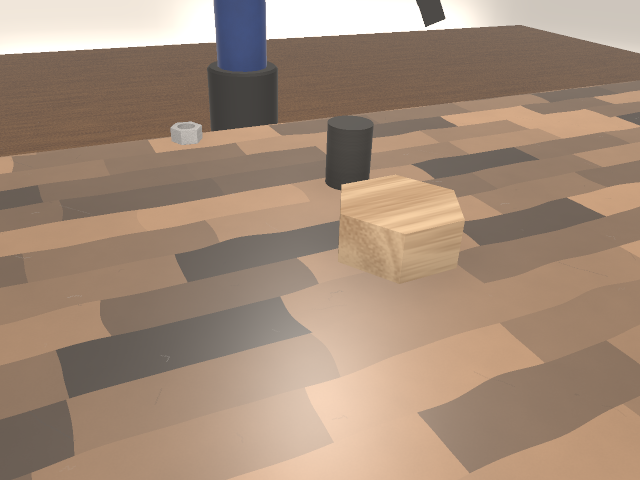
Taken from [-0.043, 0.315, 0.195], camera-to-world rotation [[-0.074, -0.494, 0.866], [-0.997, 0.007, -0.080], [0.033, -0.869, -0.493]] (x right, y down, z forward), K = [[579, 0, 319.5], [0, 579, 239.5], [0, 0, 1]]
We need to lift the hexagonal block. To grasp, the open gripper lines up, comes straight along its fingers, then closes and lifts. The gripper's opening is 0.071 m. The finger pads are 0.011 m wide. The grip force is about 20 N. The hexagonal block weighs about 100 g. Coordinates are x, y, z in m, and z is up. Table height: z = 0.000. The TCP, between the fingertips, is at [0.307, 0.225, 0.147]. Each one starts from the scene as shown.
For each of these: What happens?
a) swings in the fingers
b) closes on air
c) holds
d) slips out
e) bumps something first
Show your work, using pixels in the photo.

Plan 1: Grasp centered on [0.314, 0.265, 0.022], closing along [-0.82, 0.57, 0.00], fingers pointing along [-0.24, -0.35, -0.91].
Open fingertips: [320, 222] and [368, 184]
Their height above the table: 0.022 m
Way in: clear.
The fingers overlap it by 0.013 m from their tips.
They meet a corner or a slope.
That's too steep for friction to hold.
Answer: d

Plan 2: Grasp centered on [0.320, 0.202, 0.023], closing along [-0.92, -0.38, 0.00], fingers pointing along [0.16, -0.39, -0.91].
Open fingertips: [406, 177] and [466, 217]
Their height above the table: 0.023 m
Way in: a finger hits the hexagonal block at [460, 207].
Answer: e
